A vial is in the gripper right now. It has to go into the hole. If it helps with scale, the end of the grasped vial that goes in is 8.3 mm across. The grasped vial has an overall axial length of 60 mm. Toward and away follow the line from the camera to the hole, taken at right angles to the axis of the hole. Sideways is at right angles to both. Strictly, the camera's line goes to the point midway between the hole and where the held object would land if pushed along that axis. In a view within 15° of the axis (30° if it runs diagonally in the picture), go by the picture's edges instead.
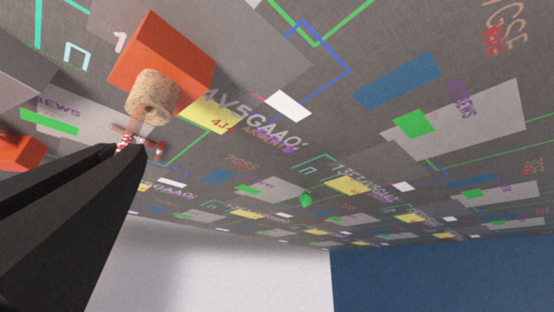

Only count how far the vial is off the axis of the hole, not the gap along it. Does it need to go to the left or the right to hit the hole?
right

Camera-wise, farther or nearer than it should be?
Nearer

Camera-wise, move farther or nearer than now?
Farther
